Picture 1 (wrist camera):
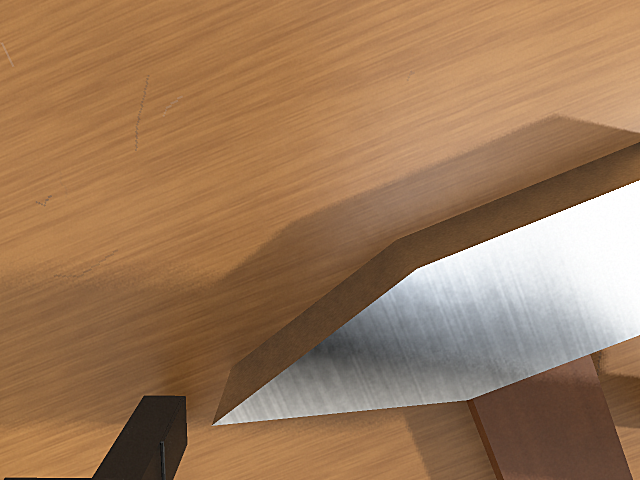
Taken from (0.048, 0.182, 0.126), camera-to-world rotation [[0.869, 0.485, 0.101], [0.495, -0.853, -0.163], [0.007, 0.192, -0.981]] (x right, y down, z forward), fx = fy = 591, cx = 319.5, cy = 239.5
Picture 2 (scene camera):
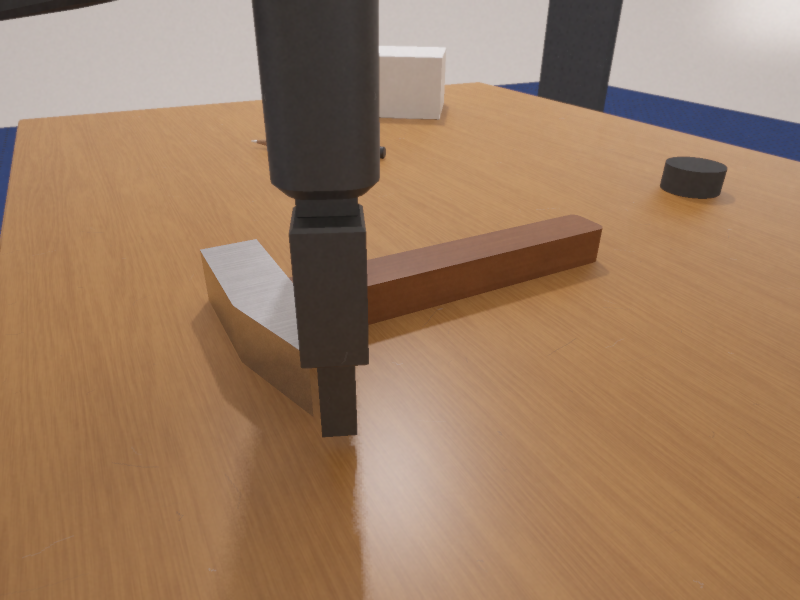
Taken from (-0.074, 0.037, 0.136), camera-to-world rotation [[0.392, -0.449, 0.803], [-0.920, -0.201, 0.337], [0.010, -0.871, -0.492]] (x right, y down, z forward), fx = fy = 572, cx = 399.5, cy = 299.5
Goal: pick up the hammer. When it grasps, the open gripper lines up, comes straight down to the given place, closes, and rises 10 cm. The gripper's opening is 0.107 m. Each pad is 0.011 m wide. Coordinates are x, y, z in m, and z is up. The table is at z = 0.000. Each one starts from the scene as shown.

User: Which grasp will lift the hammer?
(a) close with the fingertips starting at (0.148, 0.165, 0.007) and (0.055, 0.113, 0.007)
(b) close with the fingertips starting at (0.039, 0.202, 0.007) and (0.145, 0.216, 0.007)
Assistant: (a)
